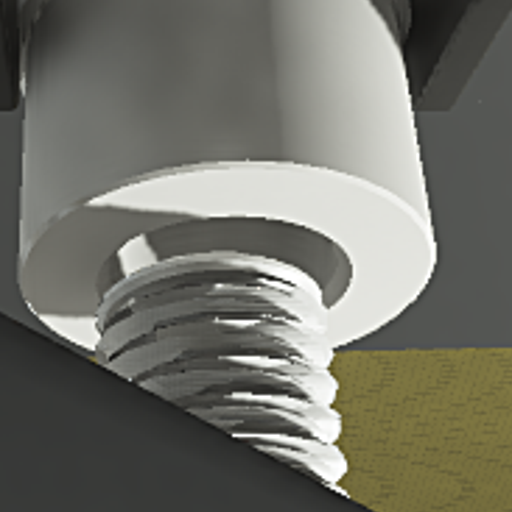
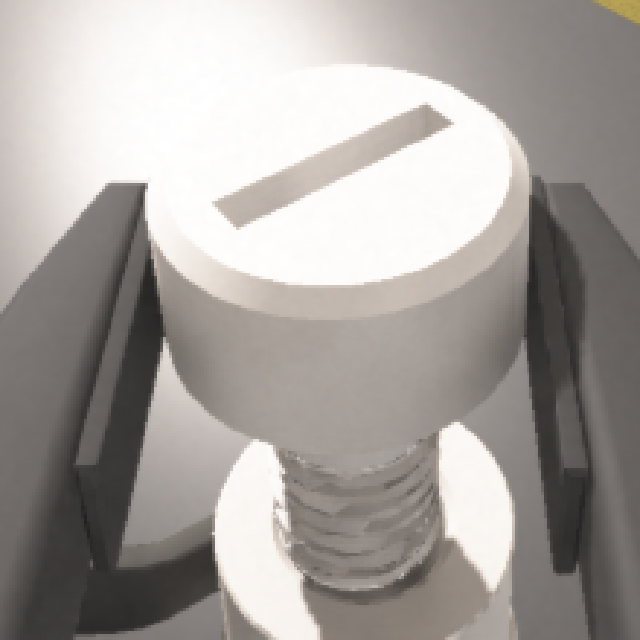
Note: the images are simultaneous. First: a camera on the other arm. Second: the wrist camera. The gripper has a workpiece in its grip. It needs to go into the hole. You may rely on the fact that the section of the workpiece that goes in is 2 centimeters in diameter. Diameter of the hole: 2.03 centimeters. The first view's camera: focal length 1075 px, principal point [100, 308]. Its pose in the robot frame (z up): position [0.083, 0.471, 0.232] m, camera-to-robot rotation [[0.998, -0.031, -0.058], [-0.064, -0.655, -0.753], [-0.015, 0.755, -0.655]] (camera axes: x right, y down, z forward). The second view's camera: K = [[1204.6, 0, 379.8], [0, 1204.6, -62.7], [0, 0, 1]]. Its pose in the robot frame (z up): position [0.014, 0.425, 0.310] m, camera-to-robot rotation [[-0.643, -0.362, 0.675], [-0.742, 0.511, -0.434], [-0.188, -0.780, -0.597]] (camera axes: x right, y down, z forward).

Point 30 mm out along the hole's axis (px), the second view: [359, 340]
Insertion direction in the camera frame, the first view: [0.00, -0.88, 0.47]
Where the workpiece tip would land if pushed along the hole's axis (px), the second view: [359, 534]
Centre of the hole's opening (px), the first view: [223, 284]
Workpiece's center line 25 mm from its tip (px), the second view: [349, 366]

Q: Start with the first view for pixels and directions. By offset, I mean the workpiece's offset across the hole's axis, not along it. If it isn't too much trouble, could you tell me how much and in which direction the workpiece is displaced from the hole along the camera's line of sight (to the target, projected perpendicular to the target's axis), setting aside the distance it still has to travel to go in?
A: 2.2 mm toward the camera

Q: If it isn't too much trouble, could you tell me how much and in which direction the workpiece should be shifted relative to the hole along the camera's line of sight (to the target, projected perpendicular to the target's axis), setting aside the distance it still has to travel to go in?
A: 2.2 mm away from the camera
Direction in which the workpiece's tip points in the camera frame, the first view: [-0.02, -0.88, 0.47]
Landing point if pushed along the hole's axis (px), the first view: [206, 273]

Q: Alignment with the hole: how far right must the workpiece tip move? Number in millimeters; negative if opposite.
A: 1.4

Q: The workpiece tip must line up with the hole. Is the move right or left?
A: Right

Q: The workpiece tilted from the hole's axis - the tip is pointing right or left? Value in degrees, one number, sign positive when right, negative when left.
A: -1
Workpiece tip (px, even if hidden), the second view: [358, 516]
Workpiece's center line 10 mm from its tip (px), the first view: [216, 412]
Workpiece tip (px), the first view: [208, 305]
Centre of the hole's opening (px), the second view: [365, 514]
